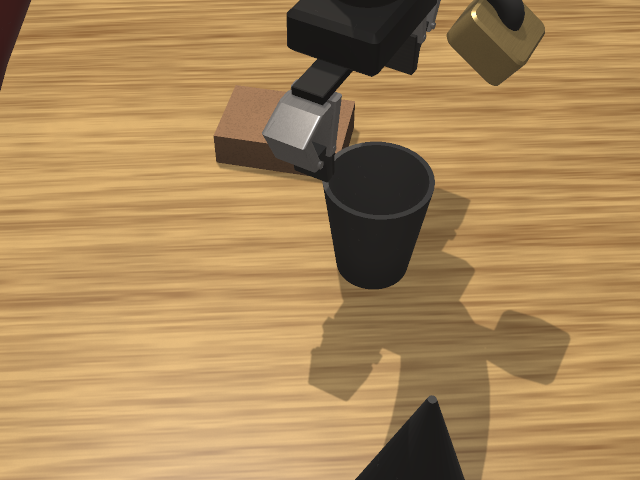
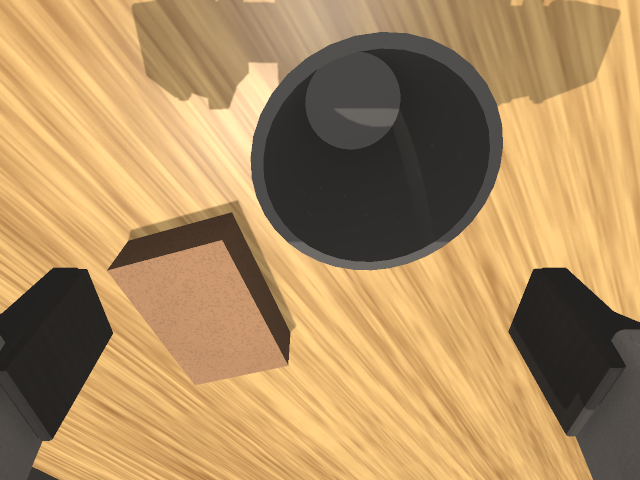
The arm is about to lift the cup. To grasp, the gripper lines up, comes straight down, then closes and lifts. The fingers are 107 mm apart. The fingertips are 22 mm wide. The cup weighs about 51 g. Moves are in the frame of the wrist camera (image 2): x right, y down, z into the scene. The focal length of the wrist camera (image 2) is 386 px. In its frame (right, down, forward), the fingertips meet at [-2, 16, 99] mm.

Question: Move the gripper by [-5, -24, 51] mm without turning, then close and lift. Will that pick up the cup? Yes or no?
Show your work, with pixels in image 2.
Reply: Open fingertips: [162, 218] and [438, 218]
Their height above the table: 51 mm
Way in: clear.
The fingers overlap it by 28 mm from their tips.
They meet a corner or a slope.
That's too steep for friction to hold.
Answer: No

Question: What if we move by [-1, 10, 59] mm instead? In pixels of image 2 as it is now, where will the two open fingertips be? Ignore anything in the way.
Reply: [181, 302] and [442, 302]

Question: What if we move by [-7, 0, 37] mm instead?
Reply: [143, 284] and [446, 284]

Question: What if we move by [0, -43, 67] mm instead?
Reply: [190, 177] and [438, 178]
